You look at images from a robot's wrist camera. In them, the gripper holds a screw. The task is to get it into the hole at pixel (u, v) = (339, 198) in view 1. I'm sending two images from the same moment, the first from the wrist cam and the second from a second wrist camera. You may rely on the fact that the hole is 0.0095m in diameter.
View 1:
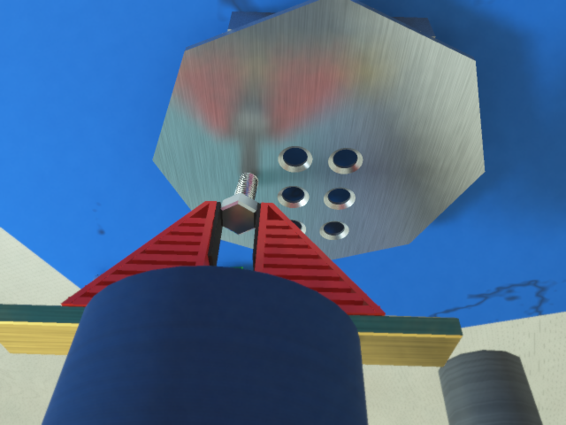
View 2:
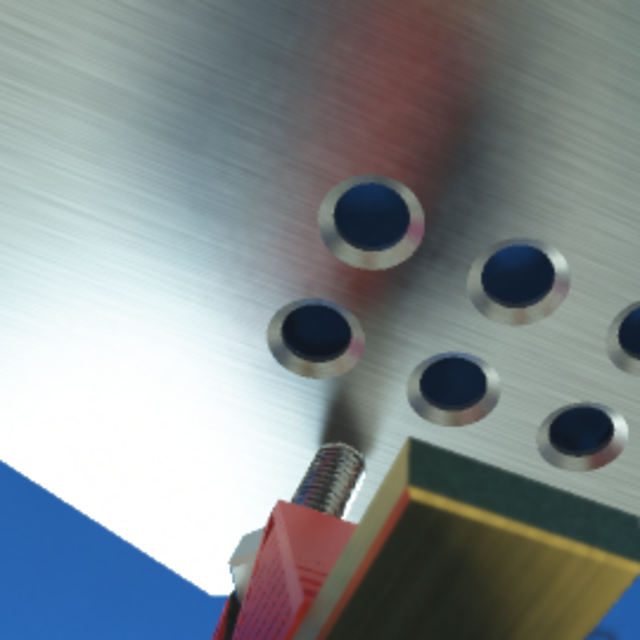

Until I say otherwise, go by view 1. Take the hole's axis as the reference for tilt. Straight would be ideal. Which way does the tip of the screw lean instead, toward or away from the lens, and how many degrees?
Away from the lens, 15°

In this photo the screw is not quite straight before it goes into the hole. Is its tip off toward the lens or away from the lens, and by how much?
Away from the lens, 15°

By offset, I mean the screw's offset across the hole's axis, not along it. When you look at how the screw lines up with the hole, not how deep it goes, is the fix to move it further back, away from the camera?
Yes

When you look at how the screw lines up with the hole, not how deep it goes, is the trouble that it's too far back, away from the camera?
No

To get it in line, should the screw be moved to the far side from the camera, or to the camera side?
To the far side from the camera, 11 mm.

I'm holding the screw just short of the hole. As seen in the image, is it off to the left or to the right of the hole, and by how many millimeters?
To the left, 37 mm

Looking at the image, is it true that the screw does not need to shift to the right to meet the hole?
No

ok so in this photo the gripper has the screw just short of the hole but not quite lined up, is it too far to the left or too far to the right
too far to the left

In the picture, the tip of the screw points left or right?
right

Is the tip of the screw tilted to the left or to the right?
The tip is tilted to the right.

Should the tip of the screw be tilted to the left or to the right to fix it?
The tip should be tilted to the left.
